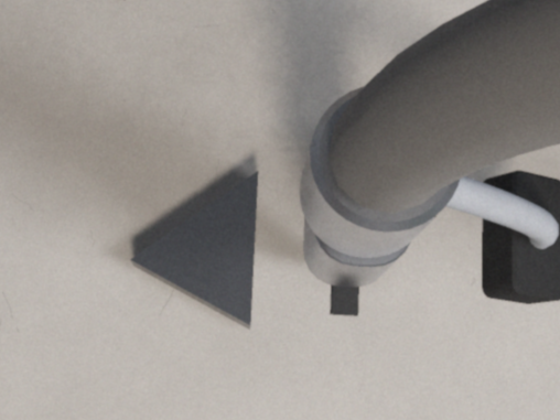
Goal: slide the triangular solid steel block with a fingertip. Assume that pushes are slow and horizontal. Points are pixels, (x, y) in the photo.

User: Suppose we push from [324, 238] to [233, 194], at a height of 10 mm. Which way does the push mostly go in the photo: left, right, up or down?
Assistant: left

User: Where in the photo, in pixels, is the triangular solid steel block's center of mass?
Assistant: [213, 254]

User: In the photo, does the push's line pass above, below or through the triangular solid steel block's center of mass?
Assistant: Above it

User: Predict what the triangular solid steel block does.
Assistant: It slides, and turns counterclockwise by about 20° (seen from above).
